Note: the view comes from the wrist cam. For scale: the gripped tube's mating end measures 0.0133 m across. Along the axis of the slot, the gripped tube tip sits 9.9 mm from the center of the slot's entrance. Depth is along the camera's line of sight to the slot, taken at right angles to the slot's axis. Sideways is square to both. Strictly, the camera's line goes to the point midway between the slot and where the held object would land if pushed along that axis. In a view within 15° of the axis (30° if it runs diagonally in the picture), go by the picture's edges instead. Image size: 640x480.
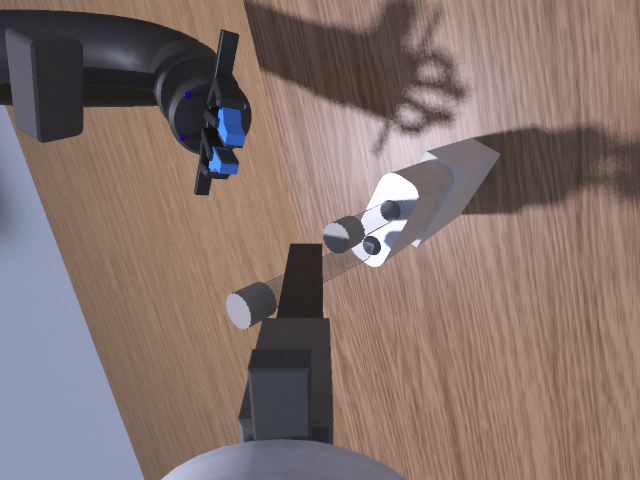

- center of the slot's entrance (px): (371, 245)
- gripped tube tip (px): (371, 245)
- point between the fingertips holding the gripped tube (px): (306, 274)
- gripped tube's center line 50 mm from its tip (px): (322, 270)
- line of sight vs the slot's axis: 35 deg
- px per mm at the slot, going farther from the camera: 1.2
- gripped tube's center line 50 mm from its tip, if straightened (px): (325, 274)
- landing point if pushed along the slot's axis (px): (379, 241)
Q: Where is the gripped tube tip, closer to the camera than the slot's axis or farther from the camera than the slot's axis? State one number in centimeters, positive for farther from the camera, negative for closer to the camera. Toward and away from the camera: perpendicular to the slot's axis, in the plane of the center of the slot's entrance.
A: -0.68
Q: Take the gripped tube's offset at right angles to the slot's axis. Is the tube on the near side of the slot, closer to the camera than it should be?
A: Yes
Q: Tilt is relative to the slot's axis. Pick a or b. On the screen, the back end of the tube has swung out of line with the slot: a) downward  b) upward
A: b
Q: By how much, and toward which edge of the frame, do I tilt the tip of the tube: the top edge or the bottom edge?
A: 3° toward the top edge
